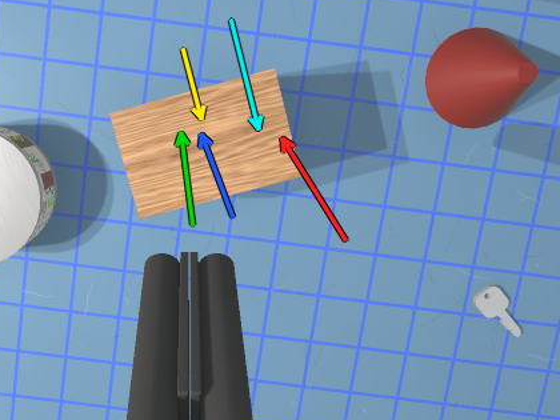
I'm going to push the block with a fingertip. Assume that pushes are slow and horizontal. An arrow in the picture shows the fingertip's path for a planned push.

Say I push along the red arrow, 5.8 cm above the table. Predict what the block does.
It slides, and turns counterclockwise by about 25° (seen from above).
